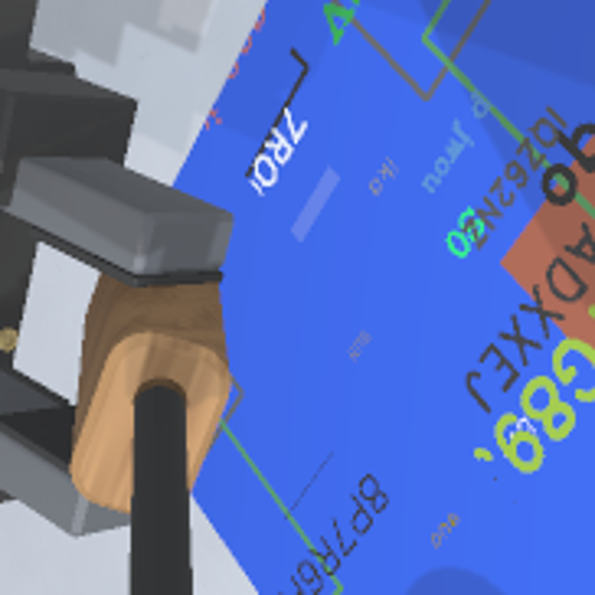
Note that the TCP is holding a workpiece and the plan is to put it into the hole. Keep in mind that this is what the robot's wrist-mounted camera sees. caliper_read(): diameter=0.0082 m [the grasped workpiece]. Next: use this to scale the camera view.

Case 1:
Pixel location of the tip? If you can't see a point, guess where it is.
(159, 409)
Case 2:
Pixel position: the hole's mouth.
(160, 402)
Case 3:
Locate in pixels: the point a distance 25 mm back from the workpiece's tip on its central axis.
(160, 485)
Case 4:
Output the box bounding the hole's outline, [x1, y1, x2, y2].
[133, 377, 187, 426]
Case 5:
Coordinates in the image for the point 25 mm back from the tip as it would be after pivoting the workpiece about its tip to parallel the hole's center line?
(161, 485)
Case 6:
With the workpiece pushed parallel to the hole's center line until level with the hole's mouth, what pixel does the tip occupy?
(159, 401)
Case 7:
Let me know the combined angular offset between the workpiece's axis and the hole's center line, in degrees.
0
